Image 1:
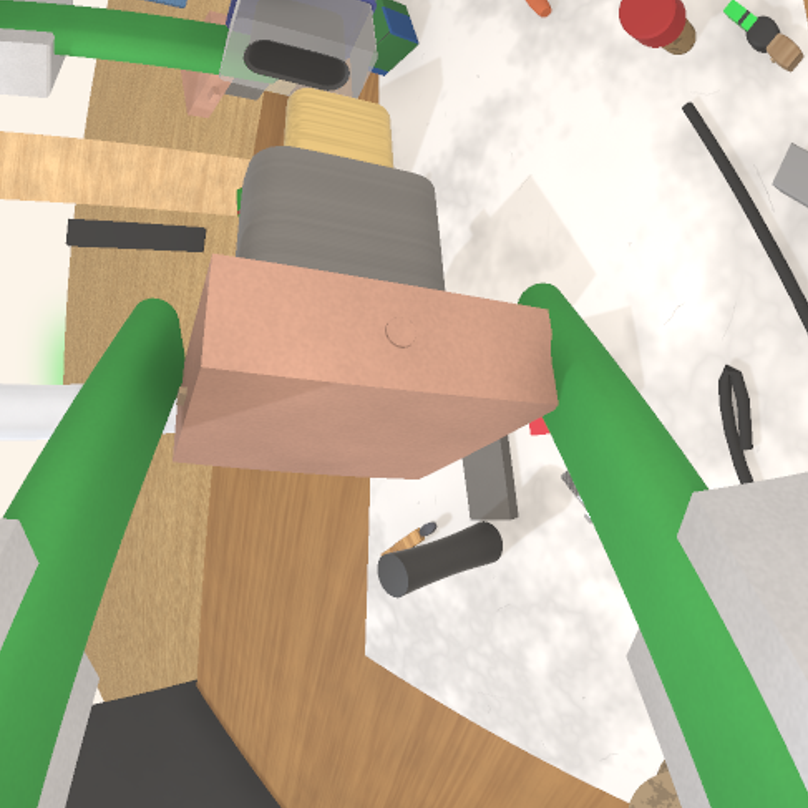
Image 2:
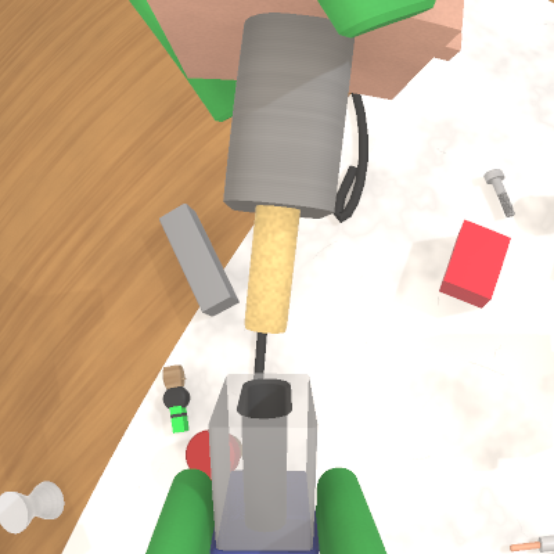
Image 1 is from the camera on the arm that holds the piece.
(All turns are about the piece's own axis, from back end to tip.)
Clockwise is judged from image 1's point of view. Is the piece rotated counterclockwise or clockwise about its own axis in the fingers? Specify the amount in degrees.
Clockwise, 20°
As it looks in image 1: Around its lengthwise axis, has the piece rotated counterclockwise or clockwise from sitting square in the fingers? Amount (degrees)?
Clockwise, 20°
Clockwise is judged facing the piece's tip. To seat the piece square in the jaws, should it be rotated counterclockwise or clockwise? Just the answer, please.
Clockwise
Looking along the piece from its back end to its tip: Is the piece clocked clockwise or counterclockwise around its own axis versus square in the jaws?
Clockwise
